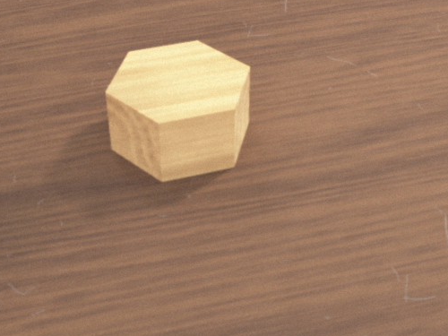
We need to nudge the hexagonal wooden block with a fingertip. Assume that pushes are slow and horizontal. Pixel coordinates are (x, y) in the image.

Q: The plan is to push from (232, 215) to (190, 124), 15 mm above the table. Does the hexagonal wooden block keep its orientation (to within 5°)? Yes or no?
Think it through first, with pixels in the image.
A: In the image, it goes mostly up.
The center of mass is at (180, 108). Projected to the push's height, it's at (180, 102).
The push's line passes through the center of mass.
Pushing up, through the center of mass, slides it with almost no turn.
Answer: Yes
